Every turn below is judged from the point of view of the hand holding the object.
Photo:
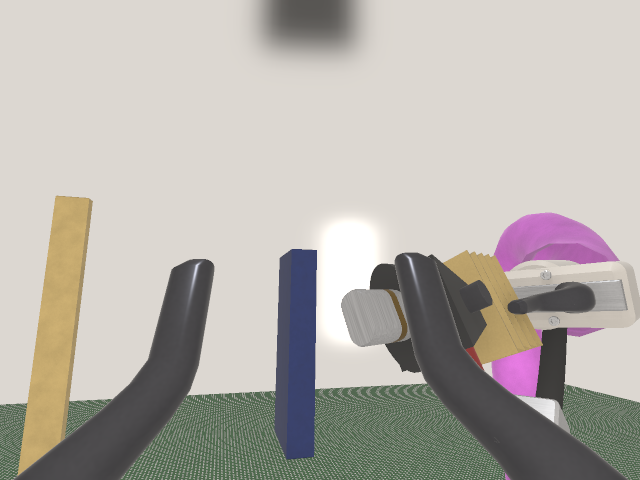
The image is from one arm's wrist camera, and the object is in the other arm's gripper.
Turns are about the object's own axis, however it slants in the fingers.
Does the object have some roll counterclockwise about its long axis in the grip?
no
